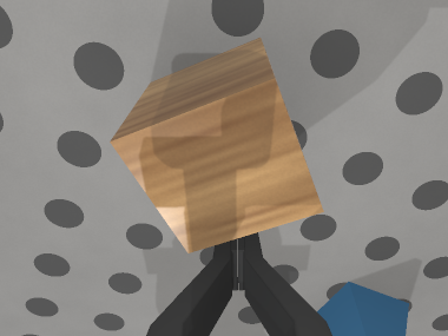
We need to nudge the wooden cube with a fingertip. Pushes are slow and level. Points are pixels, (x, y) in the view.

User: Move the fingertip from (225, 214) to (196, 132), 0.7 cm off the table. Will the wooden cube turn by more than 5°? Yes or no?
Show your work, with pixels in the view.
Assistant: In the view, it goes mostly up.
The center of mass is at (226, 139). Projected to the push's height, it's at (227, 118).
The push's line passes left of the center of mass.
Pushing up, left of the center of mass, turns it clockwise.
Answer: Yes
